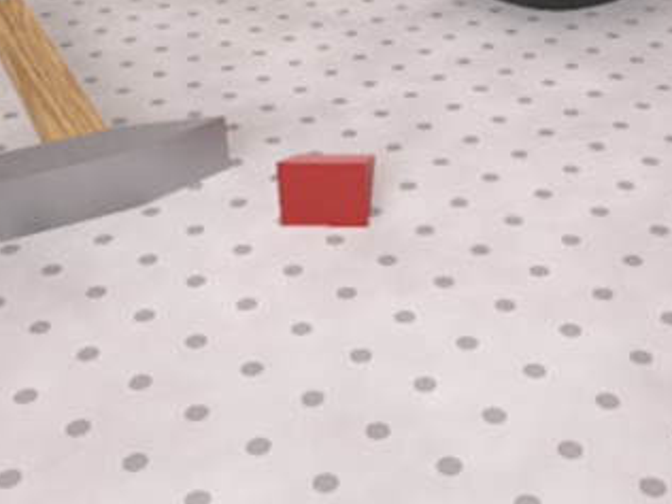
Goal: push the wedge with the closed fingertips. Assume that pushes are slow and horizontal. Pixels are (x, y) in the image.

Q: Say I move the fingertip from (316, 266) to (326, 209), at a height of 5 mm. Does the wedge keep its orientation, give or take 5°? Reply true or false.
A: true
